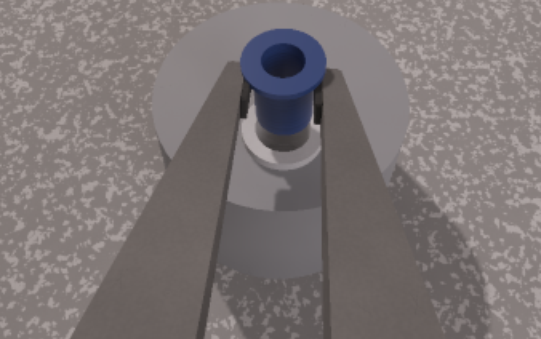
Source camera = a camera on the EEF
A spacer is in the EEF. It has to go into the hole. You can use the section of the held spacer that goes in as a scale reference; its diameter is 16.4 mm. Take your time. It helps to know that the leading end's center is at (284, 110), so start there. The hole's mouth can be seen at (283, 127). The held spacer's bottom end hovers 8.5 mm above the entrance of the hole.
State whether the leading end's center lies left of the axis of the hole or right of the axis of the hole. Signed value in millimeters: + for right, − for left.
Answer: 0

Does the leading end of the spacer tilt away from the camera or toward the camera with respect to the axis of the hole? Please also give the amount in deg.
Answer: 1° away

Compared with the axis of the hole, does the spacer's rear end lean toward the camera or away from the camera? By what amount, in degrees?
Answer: 1° toward

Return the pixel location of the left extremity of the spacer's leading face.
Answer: (255, 109)

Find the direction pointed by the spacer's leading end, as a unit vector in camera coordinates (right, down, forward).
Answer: [0.03, 0.65, 0.76]

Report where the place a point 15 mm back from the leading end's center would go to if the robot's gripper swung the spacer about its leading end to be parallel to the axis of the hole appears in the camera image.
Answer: (285, 78)

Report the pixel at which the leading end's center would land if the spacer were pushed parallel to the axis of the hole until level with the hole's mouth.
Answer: (283, 127)
